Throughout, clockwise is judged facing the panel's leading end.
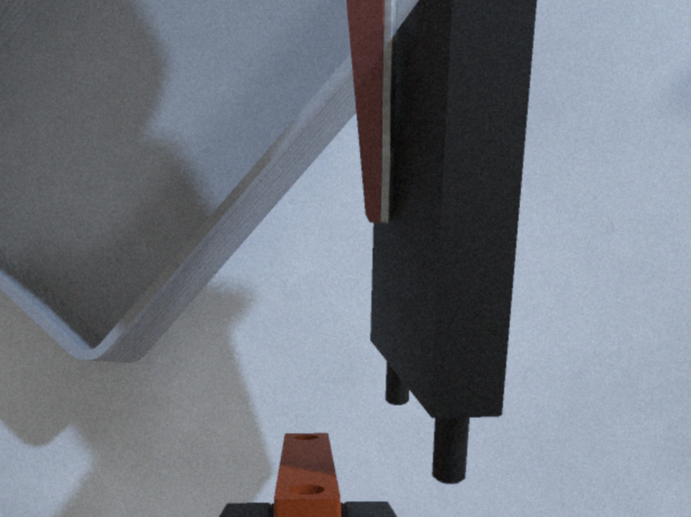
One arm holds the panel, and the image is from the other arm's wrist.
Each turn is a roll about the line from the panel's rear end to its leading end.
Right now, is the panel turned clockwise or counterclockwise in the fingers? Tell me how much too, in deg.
Clockwise, 19 deg
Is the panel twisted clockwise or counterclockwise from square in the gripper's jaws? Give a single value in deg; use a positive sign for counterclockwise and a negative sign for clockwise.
-19
